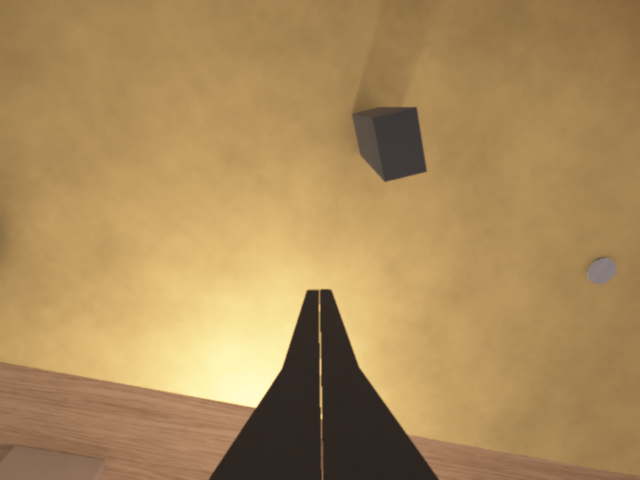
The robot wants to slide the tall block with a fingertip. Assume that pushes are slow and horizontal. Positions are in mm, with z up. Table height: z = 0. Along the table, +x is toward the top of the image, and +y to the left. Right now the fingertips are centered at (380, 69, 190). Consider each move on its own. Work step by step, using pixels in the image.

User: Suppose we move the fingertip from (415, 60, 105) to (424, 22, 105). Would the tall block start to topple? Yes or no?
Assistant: Center of mass: (381, 136)
Path: (335, 157) to (410, 138)
The push is 105 mm up, and the edge of the base is 11 mm past the center of mass.
Tipping takes table friction over about 0.1, and most tables have more.
Answer: Yes

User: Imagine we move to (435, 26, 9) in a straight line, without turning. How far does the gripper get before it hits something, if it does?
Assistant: Path of the gripper's tip: (319, 294) to (375, 113)
Height above the table: 190 mm to 9 mm
After 111 mm, a finger hits the tall block at (380, 159).
Answer: About 111 mm

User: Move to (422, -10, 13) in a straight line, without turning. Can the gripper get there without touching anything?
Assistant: Path of the gripper's tip: (319, 294) to (426, 131)
Height above the table: 190 mm to 13 mm
After 101 mm, a finger hits the tall block at (388, 181).
Answer: No
